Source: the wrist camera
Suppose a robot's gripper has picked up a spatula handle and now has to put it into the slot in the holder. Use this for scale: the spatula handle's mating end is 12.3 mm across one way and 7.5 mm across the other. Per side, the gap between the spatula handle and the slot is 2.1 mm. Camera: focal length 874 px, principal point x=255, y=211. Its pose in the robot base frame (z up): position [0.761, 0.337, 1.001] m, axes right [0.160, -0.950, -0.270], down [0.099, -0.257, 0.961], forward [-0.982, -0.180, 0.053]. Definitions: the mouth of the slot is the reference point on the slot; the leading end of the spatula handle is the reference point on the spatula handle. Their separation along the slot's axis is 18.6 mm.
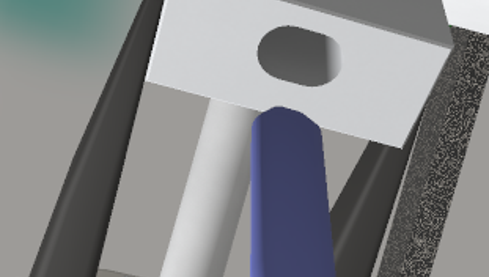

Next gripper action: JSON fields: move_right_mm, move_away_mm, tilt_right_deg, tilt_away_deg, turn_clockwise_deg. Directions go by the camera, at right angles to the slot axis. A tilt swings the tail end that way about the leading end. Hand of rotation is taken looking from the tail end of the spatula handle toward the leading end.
{"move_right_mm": 2.6, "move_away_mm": -1.2, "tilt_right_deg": -2, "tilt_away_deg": 0, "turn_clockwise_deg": -3}
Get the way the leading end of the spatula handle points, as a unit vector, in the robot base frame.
[-0.81, 0.03, -0.59]
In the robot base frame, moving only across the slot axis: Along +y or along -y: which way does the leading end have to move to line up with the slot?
-y
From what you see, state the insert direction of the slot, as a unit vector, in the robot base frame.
[-0.80, 0.00, -0.60]
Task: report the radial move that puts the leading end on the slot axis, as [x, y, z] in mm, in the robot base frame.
[1.2, -2.0, -1.6]
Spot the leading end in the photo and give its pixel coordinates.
x=286, y=119
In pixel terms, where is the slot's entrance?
x=300, y=57
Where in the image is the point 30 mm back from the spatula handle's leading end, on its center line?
x=291, y=236
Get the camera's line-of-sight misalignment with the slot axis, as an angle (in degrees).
31 deg
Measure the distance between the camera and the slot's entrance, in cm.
16.7 cm
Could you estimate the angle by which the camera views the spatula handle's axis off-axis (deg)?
35 deg
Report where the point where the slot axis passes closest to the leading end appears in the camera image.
x=301, y=113
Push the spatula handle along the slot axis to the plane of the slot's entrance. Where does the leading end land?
x=286, y=62
